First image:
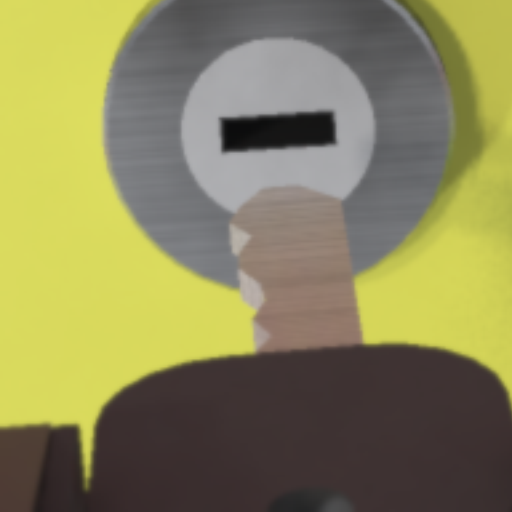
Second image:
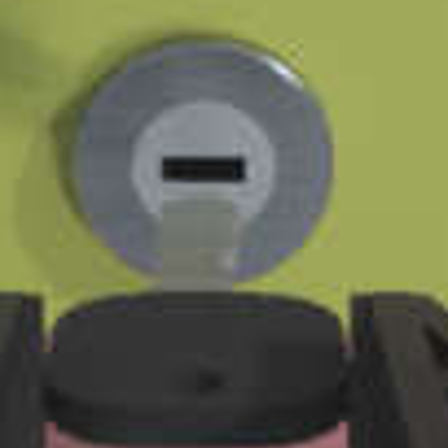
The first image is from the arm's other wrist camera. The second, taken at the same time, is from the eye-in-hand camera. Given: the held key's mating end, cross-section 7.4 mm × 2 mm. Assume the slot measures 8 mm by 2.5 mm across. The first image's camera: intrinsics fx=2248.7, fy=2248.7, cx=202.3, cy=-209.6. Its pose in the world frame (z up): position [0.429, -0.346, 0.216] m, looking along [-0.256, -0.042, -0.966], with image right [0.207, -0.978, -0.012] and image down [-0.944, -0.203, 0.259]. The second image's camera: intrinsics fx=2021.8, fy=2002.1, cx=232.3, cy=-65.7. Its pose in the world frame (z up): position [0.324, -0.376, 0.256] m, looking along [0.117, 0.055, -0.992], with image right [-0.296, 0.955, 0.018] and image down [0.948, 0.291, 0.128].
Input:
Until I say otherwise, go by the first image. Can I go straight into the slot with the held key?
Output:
Not yet. Shift the held key 0.7 mm toward the camera. Then push it straight in.
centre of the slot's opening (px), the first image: x=278, y=131
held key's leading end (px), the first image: x=281, y=200
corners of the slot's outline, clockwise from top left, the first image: x=219, y=117, x=334, y=109, x=337, y=145, x=221, y=152
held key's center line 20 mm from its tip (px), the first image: x=293, y=336
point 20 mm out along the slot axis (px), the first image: x=282, y=237
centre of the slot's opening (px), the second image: x=204, y=168
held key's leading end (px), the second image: x=204, y=205
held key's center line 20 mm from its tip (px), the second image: x=200, y=287
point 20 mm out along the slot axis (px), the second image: x=204, y=246
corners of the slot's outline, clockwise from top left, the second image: x=161, y=155, x=247, y=156, x=246, y=182, x=161, y=181
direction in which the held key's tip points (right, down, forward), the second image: [0.00, -0.19, 0.98]
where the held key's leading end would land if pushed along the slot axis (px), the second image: x=203, y=161
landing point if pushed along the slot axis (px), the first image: x=279, y=141

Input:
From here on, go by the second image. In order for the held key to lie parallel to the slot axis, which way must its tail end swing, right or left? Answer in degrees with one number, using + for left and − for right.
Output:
-1
